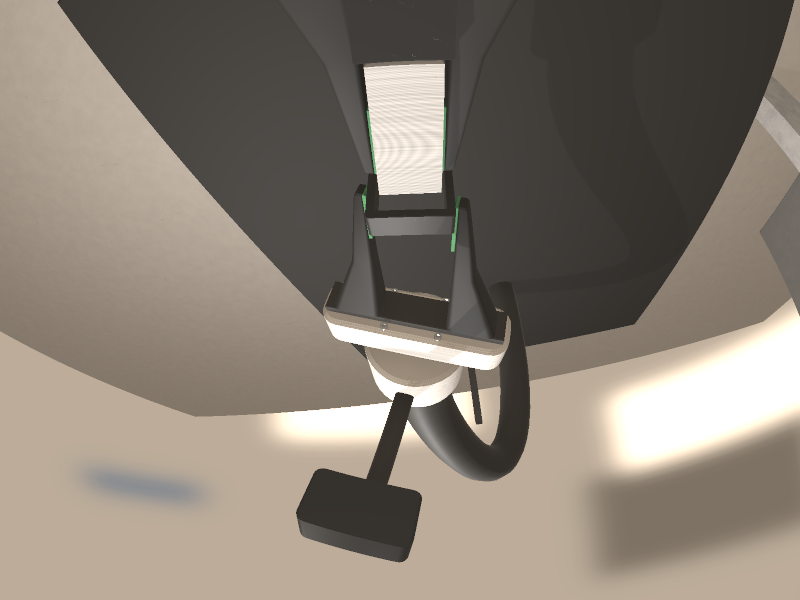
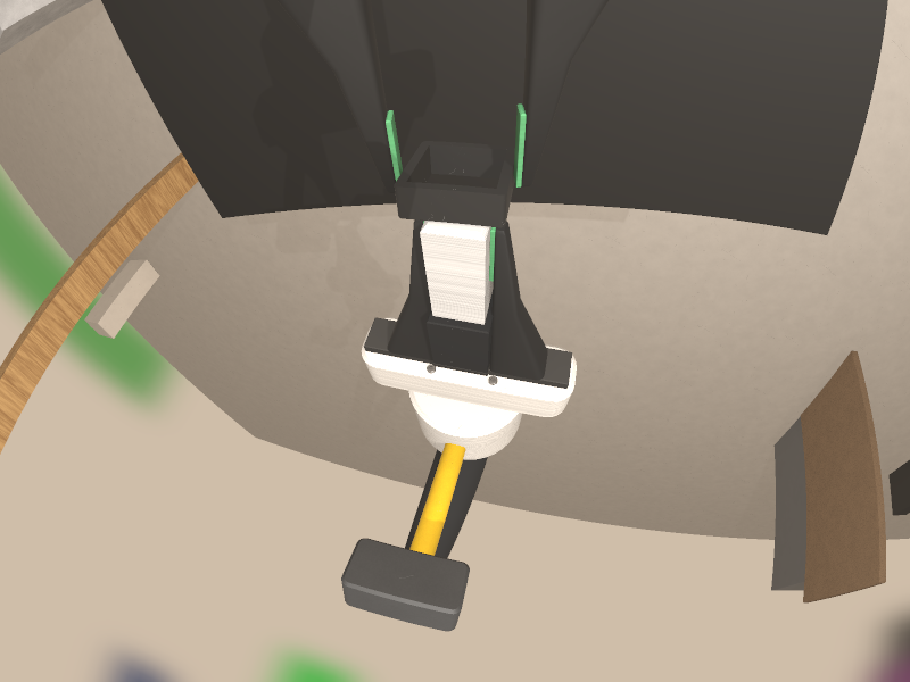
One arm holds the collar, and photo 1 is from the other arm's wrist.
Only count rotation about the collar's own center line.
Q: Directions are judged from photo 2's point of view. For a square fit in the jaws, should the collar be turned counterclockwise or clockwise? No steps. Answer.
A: counterclockwise
